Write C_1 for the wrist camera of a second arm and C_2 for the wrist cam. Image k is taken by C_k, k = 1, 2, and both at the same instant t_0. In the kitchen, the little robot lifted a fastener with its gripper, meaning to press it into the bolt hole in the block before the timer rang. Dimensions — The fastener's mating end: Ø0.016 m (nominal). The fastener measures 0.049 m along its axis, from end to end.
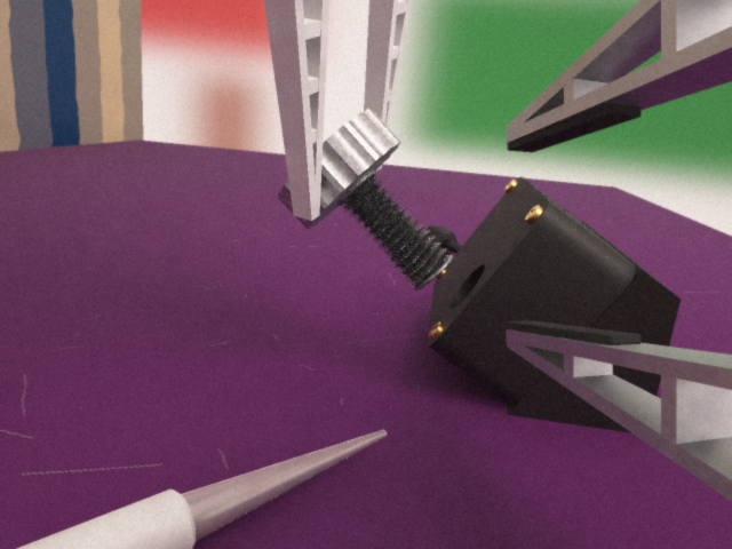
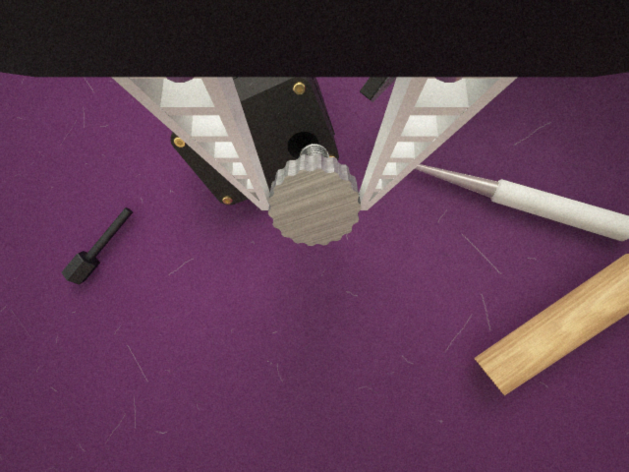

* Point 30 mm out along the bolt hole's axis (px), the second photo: (308, 180)
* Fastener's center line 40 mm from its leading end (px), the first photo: (345, 176)
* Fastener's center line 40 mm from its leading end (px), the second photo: (314, 198)
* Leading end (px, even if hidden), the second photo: (314, 157)
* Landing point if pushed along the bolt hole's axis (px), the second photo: (312, 145)
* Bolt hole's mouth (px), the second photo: (303, 146)
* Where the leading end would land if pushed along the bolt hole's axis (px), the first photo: (463, 295)
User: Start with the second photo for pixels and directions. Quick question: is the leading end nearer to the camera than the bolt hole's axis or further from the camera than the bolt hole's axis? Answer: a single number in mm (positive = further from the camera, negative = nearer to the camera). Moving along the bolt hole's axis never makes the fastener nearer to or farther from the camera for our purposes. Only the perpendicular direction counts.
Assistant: 1
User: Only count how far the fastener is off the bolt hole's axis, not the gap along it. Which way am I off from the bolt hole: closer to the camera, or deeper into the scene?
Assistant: Deeper into the scene.
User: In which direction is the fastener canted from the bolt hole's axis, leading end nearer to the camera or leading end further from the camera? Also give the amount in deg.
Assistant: Further, 9.7°
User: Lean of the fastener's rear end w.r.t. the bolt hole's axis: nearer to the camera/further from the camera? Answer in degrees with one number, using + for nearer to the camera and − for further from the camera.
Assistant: 9.7
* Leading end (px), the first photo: (434, 274)
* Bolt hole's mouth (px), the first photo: (467, 286)
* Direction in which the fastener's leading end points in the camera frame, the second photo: [0.00, -0.63, 0.78]
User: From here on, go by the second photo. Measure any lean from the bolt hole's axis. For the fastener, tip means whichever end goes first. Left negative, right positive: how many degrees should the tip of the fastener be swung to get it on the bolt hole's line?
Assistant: -4.8°
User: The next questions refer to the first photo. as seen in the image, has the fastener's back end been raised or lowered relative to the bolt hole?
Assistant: it's been raised.
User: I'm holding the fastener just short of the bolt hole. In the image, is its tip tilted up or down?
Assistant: Down
